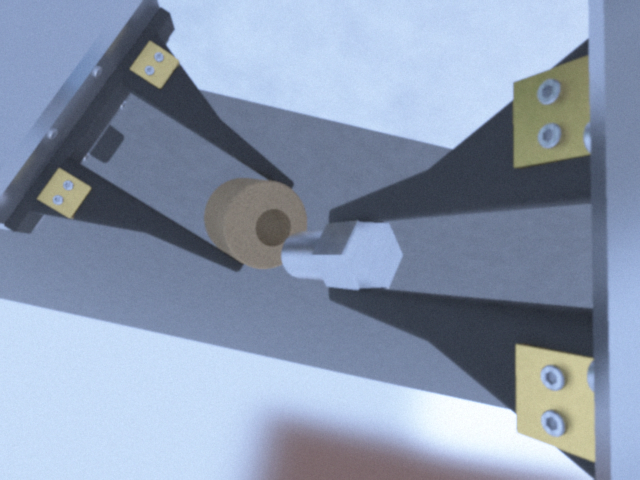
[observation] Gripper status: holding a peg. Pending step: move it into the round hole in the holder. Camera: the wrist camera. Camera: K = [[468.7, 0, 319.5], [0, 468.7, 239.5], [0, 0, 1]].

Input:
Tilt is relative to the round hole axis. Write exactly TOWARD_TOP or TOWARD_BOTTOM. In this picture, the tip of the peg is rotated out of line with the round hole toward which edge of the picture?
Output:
TOWARD_BOTTOM
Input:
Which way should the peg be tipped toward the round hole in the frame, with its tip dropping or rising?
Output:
rising
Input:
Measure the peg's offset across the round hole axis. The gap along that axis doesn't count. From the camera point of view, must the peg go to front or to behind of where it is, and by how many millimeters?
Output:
To behind, 6.9 mm
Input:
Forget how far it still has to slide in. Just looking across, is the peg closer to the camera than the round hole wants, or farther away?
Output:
closer
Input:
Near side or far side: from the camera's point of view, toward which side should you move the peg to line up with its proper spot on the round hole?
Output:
Far side
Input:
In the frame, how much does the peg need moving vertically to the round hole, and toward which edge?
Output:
6.7 mm, toward the top edge
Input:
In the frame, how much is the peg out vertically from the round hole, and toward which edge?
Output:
6.7 mm, toward the bottom edge
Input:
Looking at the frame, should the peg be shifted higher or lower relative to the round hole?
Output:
Higher
